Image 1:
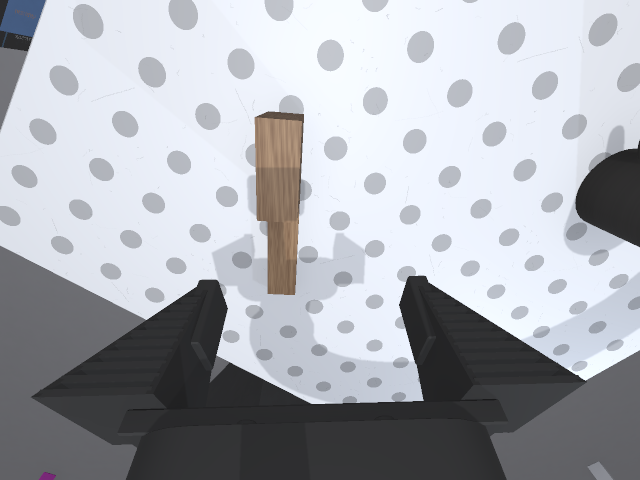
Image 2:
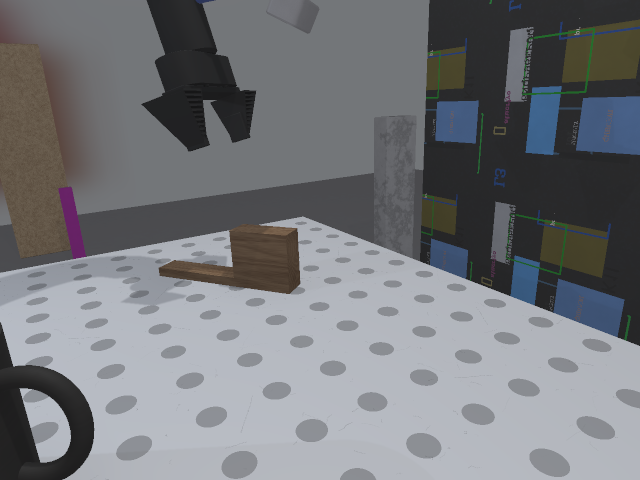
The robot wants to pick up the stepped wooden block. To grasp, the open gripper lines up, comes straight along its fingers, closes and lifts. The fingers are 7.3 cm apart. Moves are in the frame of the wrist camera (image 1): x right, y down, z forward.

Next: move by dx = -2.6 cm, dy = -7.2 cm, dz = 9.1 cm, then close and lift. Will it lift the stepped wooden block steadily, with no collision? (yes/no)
yes

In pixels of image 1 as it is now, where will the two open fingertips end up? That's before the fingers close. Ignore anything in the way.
[228, 169] and [330, 168]
